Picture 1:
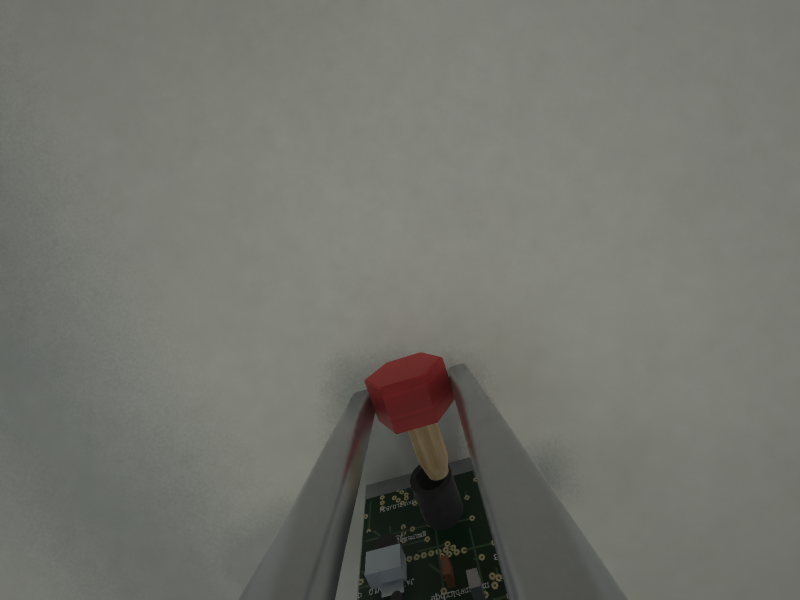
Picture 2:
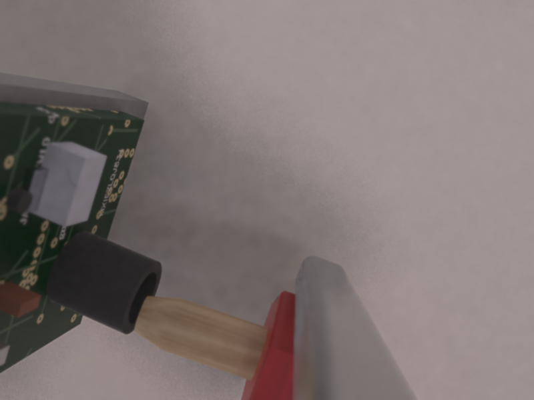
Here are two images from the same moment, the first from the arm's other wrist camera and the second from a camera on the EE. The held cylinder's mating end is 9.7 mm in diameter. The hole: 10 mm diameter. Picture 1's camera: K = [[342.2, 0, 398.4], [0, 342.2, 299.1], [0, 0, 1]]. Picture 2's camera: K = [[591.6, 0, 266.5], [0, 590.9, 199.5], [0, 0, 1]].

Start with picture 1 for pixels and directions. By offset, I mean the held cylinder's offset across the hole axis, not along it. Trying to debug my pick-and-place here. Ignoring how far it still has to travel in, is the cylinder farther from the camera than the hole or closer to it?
Closer
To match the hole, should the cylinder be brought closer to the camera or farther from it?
Farther
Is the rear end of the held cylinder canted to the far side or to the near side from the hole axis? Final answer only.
far side
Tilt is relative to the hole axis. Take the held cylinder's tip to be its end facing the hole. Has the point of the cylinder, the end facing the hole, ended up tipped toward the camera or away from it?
Toward the camera
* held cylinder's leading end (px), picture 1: (438, 473)
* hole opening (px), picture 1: (430, 476)
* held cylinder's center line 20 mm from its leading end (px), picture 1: (419, 417)
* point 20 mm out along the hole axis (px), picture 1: (412, 427)
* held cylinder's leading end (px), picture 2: (141, 313)
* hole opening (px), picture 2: (143, 297)
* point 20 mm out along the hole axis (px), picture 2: (245, 342)
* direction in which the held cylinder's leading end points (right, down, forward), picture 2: [-0.95, -0.33, -0.02]
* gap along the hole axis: 0.7 mm
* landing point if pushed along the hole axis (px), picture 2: (137, 312)
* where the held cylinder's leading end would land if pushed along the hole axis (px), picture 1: (439, 474)
